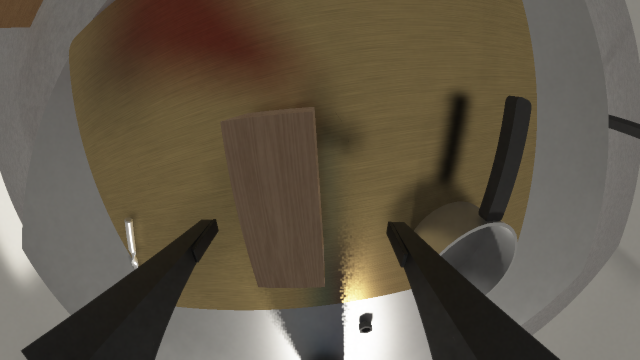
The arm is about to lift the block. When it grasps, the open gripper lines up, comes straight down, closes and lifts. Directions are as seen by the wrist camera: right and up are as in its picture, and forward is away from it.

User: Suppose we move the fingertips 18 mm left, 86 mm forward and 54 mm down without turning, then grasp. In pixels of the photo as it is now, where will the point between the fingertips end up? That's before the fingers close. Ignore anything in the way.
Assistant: (290, 264)

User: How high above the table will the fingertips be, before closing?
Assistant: 30 mm

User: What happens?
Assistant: It's held firmly, and lifts cleanly.

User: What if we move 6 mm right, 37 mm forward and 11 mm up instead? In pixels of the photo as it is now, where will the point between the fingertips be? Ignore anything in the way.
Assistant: (312, 201)

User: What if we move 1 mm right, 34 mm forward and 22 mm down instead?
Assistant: (306, 247)
